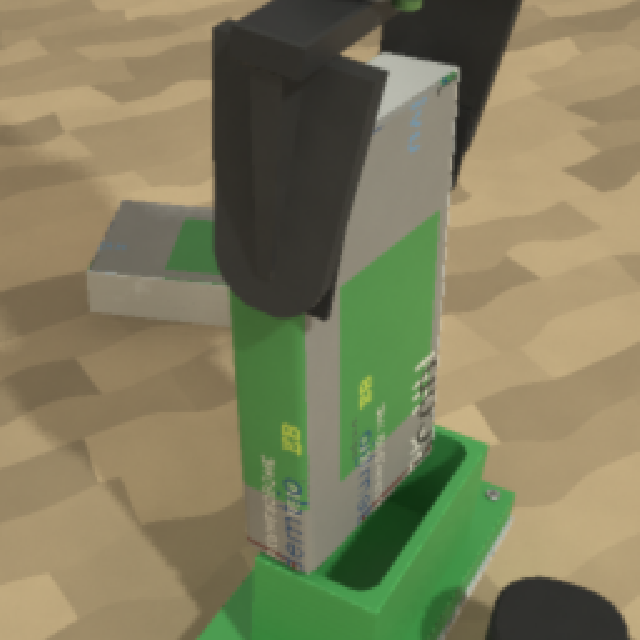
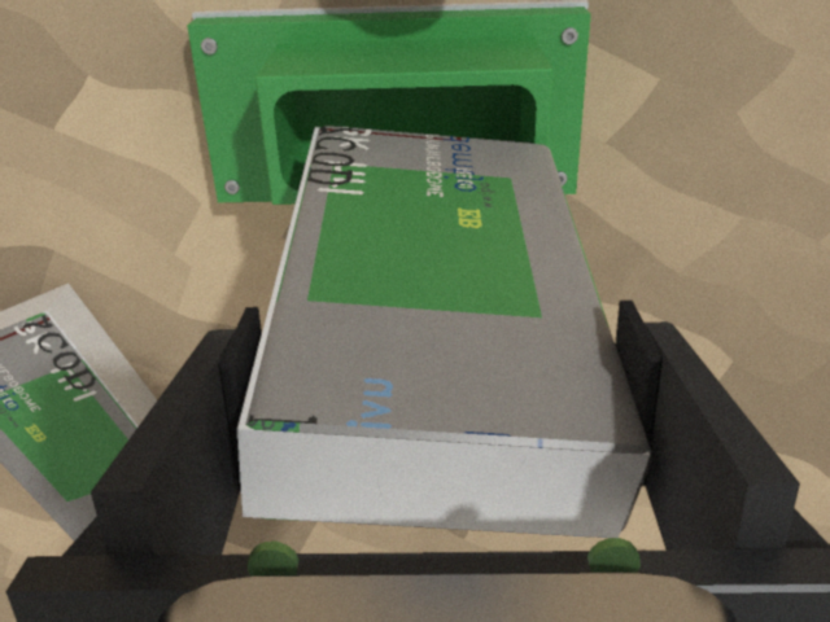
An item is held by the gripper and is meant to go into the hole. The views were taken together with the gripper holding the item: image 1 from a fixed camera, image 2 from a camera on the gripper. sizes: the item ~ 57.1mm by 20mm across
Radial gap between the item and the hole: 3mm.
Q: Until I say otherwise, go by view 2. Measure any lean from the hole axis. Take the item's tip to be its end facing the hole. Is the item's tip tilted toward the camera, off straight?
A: Yes.
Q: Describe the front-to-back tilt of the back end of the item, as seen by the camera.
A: Leaning away from the camera
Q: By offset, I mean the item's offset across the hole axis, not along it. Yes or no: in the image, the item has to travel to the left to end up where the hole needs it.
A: Yes
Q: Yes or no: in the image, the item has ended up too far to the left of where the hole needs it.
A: No
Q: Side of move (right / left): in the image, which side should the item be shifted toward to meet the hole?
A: Left
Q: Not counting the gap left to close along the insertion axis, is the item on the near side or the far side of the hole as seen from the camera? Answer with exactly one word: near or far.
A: far
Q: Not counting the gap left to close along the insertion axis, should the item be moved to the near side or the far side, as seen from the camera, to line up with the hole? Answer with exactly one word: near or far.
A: near
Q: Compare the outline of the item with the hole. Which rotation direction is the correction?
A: Counterclockwise
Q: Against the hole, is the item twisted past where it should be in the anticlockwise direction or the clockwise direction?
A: clockwise
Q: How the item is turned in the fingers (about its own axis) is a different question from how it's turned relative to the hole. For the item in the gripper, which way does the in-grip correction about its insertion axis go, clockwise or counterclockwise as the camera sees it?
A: counterclockwise
